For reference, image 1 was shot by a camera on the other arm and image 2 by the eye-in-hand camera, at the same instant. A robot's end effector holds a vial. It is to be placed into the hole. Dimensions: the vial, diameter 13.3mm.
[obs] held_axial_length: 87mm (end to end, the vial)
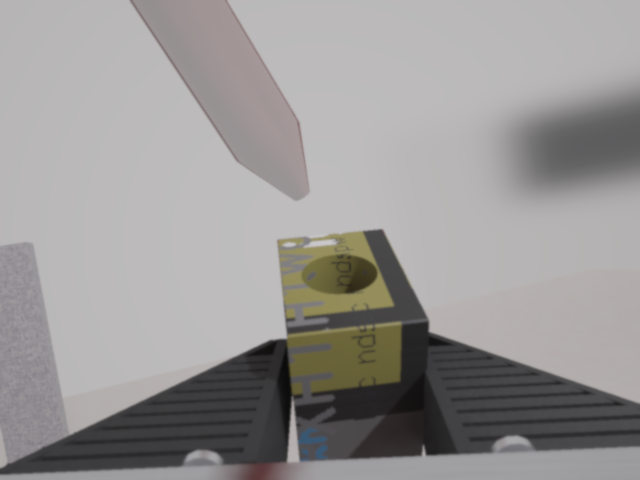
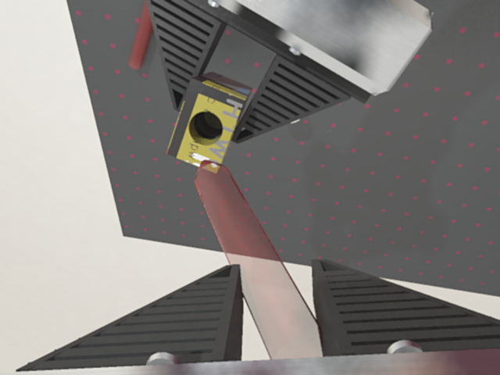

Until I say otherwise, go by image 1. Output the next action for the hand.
Tilt the vial's back end 27° right and 4° toward the camera, pivoting on its tip. Move the vial 6.0 mm right and 9.6 mm toward the camera. Then slide it straight in.
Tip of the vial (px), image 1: (302, 195)
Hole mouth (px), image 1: (339, 273)
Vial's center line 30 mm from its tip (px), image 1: (209, 49)
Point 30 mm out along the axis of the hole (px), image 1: (332, 108)
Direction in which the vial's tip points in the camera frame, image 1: [0.50, 0.79, 0.36]
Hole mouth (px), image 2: (205, 128)
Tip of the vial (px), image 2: (204, 163)
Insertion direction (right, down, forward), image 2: [0.06, -0.31, 0.95]
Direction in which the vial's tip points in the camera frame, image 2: [-0.33, -0.53, 0.78]
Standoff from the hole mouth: 11.5 mm
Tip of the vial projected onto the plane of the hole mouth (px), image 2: (209, 156)
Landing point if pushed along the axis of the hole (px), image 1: (306, 249)

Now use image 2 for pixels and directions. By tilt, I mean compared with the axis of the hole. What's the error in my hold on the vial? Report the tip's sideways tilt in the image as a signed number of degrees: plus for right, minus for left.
-22°
